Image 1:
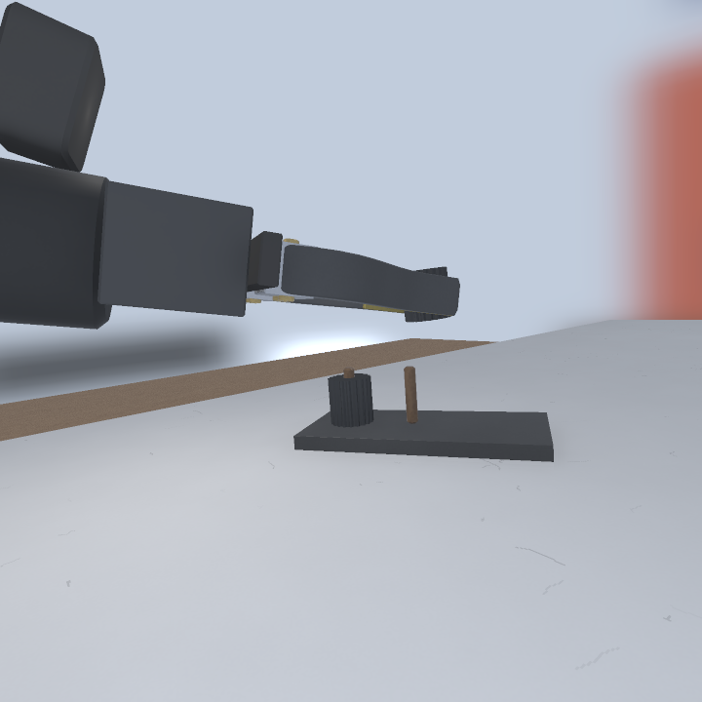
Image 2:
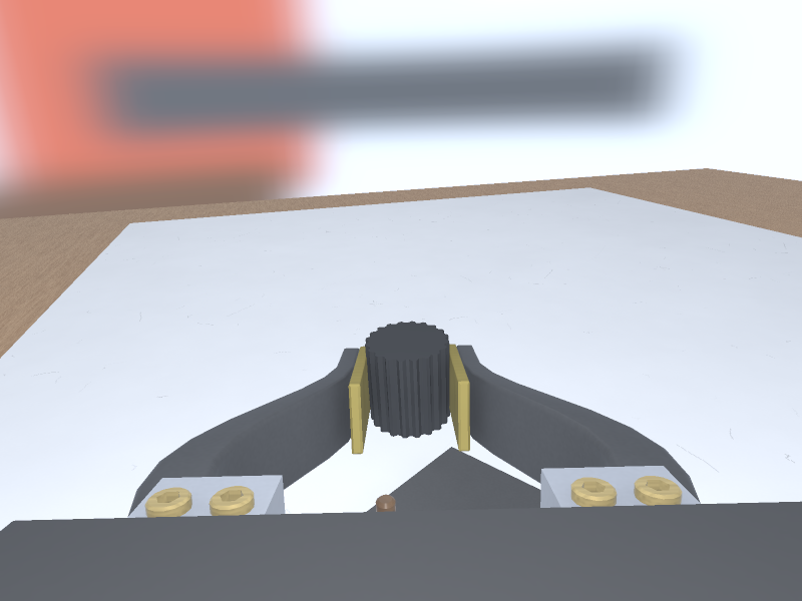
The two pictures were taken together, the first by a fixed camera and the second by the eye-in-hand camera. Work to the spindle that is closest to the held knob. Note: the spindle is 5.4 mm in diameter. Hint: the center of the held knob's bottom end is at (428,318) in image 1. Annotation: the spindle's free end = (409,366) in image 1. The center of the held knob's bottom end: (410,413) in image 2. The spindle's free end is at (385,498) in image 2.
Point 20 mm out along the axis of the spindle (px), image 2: (382,436)
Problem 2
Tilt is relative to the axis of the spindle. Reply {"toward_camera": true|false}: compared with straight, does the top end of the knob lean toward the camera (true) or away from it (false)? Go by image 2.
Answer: {"toward_camera": true}
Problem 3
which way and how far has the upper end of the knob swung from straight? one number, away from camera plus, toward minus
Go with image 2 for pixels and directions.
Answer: -4°
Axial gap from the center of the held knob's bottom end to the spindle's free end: 22.1 mm
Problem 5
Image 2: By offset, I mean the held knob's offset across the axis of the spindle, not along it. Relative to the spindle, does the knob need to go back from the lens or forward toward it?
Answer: Forward toward the lens, 7.2 mm.
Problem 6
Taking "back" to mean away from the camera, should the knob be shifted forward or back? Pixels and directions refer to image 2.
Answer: forward
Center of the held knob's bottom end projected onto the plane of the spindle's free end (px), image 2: (412,480)
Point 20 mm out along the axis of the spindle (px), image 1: (406,324)
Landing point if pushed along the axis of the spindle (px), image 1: (431,366)
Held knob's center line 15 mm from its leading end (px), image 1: (424,286)
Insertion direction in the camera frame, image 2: [0.03, 0.94, 0.35]
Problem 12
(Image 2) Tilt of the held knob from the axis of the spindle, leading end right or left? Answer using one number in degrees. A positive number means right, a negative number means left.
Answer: 1
